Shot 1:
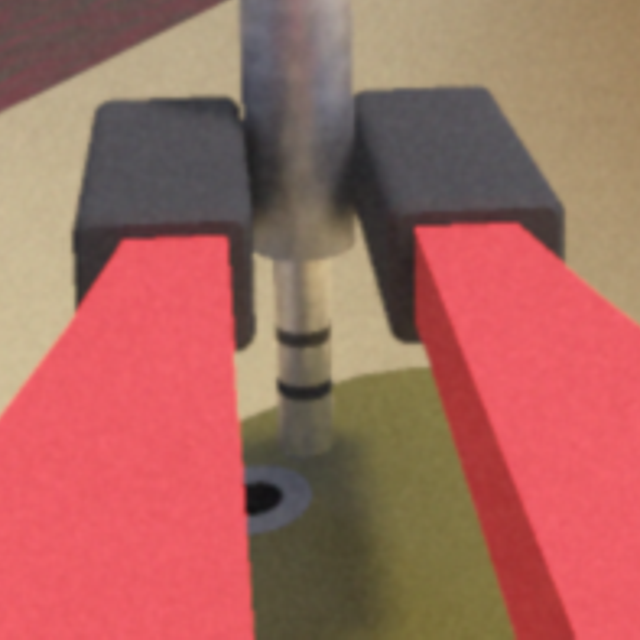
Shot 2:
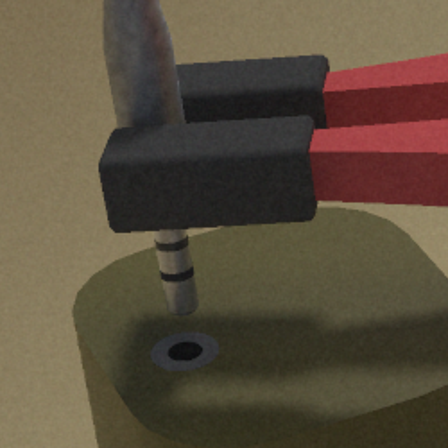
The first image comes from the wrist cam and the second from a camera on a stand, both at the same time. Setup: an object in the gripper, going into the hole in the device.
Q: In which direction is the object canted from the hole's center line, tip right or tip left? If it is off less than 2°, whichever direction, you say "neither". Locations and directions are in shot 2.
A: neither
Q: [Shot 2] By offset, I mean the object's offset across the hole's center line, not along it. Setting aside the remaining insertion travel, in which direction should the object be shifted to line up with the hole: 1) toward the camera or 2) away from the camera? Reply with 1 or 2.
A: 1
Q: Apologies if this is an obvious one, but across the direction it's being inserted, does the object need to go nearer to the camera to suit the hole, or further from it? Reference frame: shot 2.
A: nearer
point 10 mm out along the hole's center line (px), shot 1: (234, 356)
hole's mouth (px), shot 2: (184, 351)
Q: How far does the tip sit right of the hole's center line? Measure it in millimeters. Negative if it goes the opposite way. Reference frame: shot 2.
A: 0.5
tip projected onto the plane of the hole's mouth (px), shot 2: (187, 332)
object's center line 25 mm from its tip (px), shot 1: (296, 68)
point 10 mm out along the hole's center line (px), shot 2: (172, 270)
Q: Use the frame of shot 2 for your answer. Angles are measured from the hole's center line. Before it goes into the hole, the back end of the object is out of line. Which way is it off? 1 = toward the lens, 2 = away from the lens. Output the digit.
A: 2
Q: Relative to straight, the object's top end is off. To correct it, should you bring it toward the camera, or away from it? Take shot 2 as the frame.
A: toward
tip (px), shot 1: (305, 450)
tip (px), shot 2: (183, 310)
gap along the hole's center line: 2.8 mm
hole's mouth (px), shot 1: (254, 499)
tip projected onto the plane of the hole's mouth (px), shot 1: (310, 489)
